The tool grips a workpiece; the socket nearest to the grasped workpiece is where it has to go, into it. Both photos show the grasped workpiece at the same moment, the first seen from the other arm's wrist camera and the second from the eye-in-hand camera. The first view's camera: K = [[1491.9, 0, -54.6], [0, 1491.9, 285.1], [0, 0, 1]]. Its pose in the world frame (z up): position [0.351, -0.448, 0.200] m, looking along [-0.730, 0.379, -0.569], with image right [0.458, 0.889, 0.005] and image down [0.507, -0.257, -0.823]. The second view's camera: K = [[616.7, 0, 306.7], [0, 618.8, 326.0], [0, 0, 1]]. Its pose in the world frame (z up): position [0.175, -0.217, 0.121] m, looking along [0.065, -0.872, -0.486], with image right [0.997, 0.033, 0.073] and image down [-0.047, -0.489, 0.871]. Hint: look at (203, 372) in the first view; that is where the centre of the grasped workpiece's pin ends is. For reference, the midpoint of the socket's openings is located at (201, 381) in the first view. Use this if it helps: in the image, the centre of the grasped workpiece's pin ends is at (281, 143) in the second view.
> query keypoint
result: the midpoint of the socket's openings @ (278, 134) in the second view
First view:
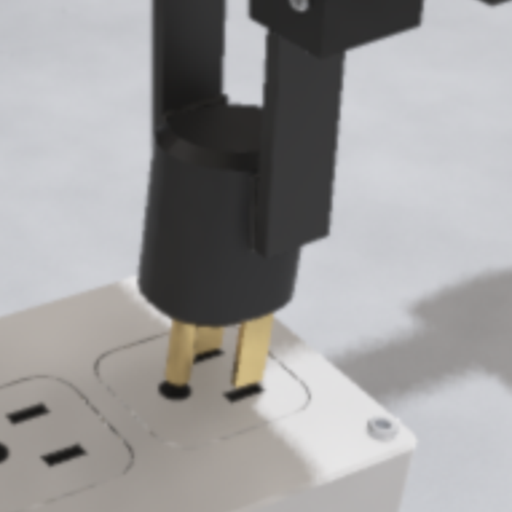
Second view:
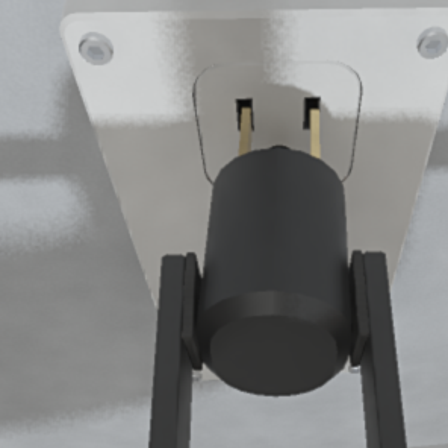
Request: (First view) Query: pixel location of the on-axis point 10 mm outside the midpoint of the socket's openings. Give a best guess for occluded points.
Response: (206, 338)
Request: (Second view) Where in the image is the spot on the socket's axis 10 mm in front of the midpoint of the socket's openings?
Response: (281, 172)
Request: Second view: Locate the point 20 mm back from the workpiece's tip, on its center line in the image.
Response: (278, 218)
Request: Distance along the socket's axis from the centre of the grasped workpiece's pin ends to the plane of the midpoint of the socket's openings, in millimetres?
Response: 2.3 mm
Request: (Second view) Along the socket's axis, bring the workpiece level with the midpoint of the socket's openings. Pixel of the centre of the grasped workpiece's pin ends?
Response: (280, 135)
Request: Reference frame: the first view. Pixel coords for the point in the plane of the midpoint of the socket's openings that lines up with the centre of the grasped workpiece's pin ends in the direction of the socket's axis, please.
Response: (202, 382)
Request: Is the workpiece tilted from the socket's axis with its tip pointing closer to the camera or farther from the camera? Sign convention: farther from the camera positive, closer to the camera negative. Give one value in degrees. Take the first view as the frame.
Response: -6
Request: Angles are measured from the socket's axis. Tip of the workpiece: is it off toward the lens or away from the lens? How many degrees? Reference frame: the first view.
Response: Toward the lens, 6°
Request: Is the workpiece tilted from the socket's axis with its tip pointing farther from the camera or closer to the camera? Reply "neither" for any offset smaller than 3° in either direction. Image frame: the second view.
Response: Farther
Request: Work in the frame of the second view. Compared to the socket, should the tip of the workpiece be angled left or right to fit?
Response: Left.
